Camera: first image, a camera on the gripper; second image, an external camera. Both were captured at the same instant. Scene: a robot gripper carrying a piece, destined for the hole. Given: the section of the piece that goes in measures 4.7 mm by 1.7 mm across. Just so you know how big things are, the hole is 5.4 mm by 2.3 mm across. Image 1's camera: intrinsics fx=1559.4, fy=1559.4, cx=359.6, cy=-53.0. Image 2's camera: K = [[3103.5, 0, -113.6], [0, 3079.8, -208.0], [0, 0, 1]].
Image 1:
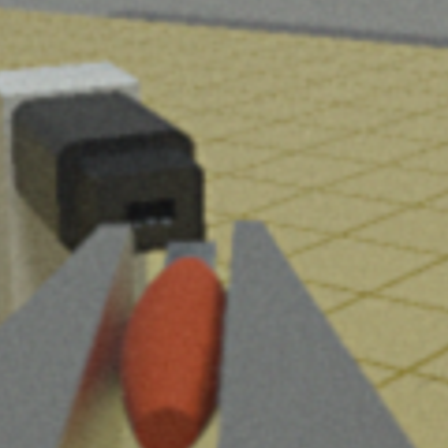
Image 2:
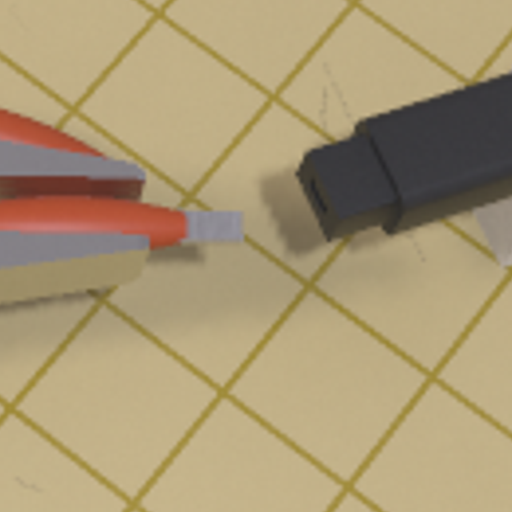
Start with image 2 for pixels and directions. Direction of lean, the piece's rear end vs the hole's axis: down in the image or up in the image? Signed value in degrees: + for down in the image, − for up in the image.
-18
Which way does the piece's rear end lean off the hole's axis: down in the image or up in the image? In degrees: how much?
18° up
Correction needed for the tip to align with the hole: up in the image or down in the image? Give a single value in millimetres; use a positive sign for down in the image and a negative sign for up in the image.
-1
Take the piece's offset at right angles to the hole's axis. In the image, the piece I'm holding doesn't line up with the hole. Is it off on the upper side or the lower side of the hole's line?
lower
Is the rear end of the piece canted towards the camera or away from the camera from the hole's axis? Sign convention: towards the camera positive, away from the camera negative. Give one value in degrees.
-7
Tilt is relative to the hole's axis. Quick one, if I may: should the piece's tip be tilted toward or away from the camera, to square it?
Away
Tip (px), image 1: (192, 250)
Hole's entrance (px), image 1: (151, 211)
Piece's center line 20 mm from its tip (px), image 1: (182, 322)
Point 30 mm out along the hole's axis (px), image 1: (244, 293)
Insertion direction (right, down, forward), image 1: [-0.39, -0.08, 0.92]
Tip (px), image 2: (241, 227)
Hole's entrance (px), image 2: (317, 196)
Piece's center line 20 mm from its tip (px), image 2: (105, 226)
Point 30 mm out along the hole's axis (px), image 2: (130, 256)
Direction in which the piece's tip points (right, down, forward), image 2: [1.00, 0.02, 0.06]
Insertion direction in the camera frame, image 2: [0.93, -0.26, 0.24]
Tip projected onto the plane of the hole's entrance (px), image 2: (318, 203)
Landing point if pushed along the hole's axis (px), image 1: (158, 219)
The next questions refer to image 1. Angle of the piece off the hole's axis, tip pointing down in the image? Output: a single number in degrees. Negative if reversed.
-1
